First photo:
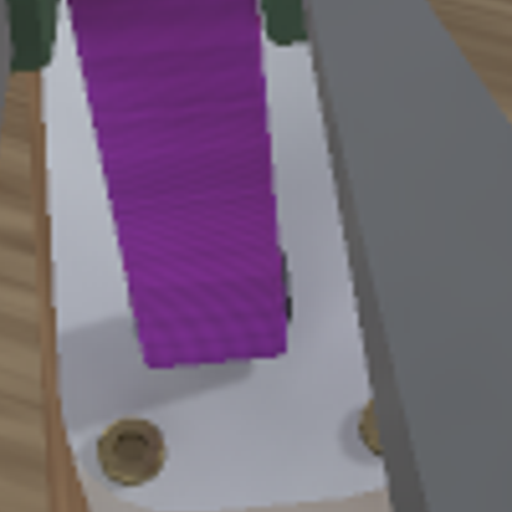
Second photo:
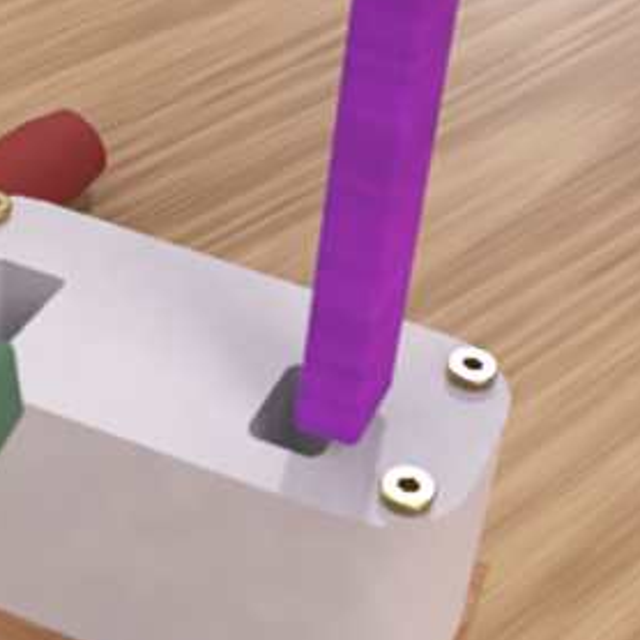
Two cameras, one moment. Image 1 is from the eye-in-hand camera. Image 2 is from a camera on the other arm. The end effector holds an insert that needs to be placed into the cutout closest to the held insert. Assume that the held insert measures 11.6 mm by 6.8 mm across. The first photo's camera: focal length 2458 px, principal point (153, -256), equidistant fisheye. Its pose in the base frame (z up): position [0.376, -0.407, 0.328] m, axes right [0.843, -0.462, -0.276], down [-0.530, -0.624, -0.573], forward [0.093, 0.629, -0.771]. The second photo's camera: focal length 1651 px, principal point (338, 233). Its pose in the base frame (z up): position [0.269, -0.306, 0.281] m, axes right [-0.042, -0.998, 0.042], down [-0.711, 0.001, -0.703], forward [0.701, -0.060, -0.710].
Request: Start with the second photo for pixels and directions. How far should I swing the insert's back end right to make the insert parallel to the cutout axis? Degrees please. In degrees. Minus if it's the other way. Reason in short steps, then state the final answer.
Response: Tip at (343, 407)
30 mm back along its center line: (382, 157)
If it were straight, that would be at (382, 157)
The difference has a component of 0.1 px right
At about 10.97 px/mm, that's 0.1 / 10.97 = 0.0 mm
Its back end leans asin(0.0 / 30) = 0° that way
=> 0
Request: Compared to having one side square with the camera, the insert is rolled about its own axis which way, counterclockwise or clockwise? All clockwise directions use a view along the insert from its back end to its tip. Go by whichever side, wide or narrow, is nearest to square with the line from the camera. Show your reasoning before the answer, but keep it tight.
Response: Across its tip, its midline runs from (318, 398) to (368, 416)
Square to the camera, that would run from (316, 403) to (370, 411)
So it's rolled about 15° clockwise
=> Clockwise
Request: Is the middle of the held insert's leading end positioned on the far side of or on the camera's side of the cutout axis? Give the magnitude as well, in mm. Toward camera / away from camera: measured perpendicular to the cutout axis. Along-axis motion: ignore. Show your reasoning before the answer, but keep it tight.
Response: The second photo: tip at (343, 407), cutout at (305, 409)
The first photo: tip at (213, 327), cutout at (208, 293)
Let g be the gap along the axis, d the offset away from the second photo's camera, and s the offset to the right in the second photo
s ≈ 3.9 mm
In the second photo it looks 0.7 mm out along the axis: 0.76 g + 0.65 d - 0.01 s = 0.7
In the first photo it looks 0.0 mm across the axis (right is positive): 0.97 d + 0.23 s = 0.0
Solving: g = 1.8 mm, d = -0.9 mm
=> Camera's side, 0.9 mm
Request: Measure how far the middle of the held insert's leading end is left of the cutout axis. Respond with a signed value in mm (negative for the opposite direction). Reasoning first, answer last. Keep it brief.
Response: Tip at (343, 407), cutout at (305, 409)
Gap along the axis ≈ 1.8 mm
Pushed straight in, it lands at (341, 420)
Its miss has a component of 37.7 px right
Scale that way ≈ 9.78 px/mm
Offset = 37.7 / 9.78 = 3.9 mm
=> -3.9
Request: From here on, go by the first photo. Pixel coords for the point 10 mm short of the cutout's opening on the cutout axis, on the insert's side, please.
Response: (201, 240)
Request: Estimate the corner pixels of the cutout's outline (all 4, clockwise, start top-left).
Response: (125, 255), (284, 239), (294, 331), (132, 347)
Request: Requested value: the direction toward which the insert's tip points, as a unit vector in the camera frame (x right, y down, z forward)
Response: [0.08, 0.61, 0.79]
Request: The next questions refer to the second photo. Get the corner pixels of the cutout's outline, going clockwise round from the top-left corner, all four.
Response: (292, 360), (365, 385), (319, 461), (241, 434)
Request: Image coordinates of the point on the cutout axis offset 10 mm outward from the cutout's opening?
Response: (315, 332)
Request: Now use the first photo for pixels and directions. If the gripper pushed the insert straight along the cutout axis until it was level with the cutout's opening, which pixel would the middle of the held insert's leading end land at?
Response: (214, 336)
